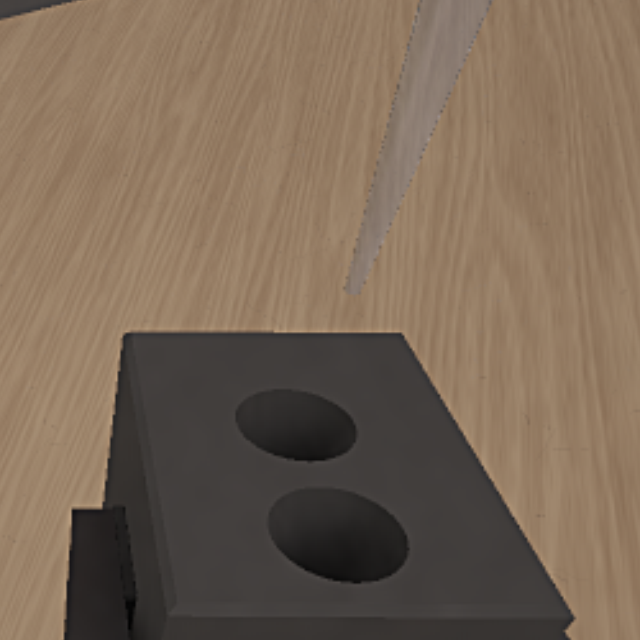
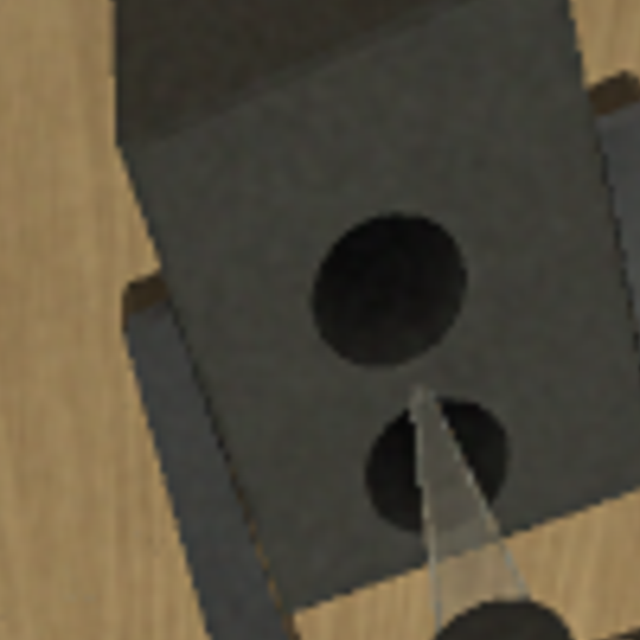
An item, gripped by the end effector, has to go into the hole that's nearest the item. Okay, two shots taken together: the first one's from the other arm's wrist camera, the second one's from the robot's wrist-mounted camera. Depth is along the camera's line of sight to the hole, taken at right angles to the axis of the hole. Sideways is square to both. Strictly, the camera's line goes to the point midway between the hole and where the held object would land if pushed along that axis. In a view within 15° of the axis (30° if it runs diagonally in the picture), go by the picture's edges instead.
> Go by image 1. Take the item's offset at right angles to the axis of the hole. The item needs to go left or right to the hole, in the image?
Left
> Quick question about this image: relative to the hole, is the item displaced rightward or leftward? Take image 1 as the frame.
It's displaced rightward.
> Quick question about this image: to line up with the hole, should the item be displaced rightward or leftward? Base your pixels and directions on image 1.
It should be displaced leftward.
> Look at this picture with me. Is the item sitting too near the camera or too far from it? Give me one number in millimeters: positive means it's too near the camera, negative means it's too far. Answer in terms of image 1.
+1.8 mm
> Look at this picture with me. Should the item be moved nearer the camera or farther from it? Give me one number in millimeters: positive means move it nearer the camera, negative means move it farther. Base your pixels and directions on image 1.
-1.8 mm
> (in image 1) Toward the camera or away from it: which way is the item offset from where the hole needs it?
Toward
